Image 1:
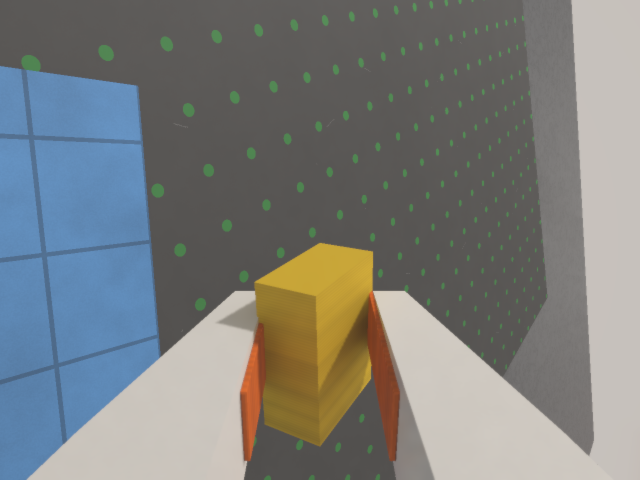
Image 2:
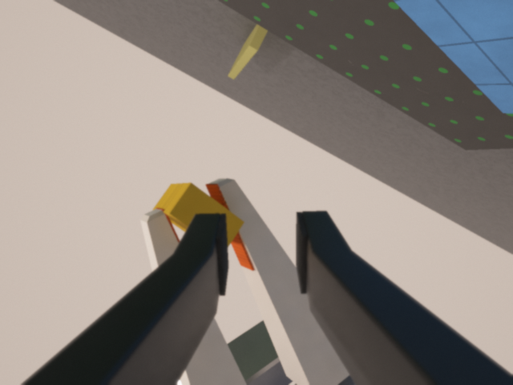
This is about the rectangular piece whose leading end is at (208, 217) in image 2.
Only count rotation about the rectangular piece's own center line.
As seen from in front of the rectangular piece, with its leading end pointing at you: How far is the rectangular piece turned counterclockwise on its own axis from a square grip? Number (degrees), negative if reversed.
+29
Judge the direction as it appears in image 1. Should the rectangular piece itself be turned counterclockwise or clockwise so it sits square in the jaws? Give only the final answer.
Counterclockwise
